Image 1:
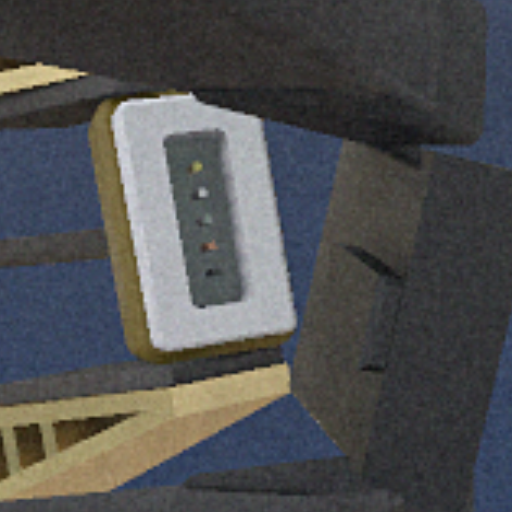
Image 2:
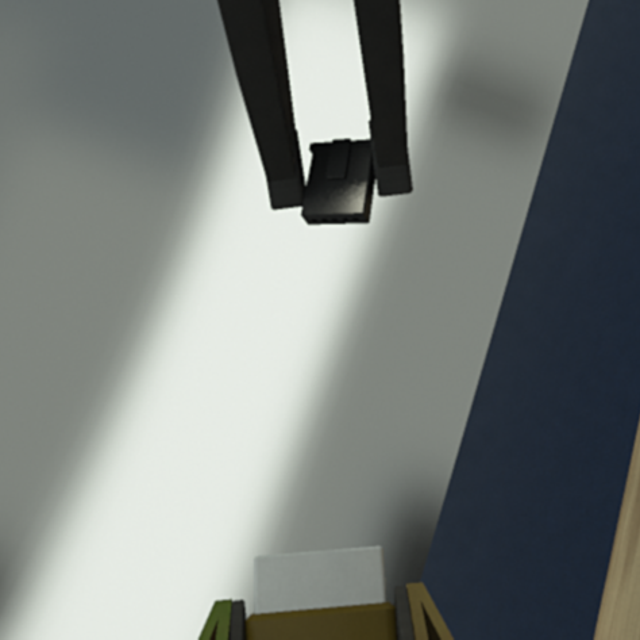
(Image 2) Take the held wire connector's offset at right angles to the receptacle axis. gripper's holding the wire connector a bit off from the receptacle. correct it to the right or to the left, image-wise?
to the left

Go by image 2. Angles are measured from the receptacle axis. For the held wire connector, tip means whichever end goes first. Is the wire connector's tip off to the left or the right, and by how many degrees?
The left, 11°

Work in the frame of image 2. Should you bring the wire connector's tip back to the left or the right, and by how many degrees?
The right, 11°
